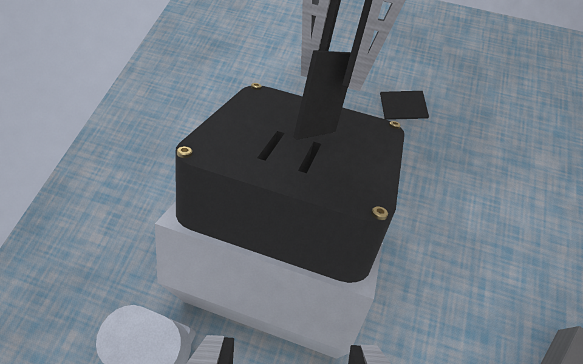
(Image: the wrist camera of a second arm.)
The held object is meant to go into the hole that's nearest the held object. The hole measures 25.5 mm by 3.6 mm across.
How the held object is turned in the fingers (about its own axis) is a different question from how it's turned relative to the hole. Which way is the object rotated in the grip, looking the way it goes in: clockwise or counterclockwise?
clockwise
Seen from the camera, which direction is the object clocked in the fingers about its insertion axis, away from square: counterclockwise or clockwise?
clockwise
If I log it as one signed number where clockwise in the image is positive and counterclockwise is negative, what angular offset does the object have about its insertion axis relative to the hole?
28.2°
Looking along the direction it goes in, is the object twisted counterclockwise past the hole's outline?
No.
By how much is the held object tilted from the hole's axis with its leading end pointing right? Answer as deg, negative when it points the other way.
-1.4
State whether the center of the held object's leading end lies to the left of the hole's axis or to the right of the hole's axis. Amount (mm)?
0 mm
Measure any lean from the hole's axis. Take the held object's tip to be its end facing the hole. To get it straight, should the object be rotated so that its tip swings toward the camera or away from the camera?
Away from the camera
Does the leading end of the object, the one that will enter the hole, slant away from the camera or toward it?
toward
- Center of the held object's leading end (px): (315, 134)
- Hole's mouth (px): (310, 156)
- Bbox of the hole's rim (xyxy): [297, 141, 321, 173]
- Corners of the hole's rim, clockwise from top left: (313, 141), (321, 143), (306, 173), (297, 170)
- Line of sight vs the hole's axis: 59.1°
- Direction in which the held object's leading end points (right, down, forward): [-0.21, 0.87, 0.45]
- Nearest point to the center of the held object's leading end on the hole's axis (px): (315, 134)
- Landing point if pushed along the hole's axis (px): (310, 156)
